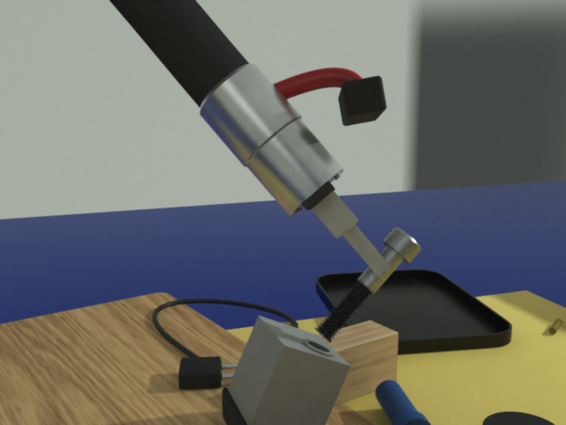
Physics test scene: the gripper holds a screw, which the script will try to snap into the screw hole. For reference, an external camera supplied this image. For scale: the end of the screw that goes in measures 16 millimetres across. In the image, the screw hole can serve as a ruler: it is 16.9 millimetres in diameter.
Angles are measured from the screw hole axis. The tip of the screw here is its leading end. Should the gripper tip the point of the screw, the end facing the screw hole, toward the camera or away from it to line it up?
Away from it

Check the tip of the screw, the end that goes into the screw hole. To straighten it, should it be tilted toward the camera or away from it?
Away from it

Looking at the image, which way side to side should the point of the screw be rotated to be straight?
Right
